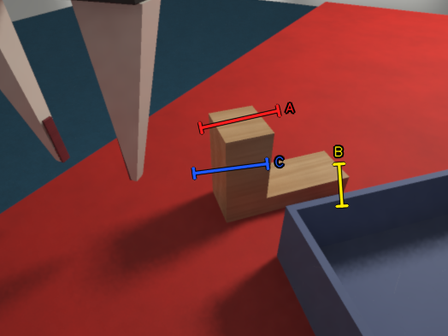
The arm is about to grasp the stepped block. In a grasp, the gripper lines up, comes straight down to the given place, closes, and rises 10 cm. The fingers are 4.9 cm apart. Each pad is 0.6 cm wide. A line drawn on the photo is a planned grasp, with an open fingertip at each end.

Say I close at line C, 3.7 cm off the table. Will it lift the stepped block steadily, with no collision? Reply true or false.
true
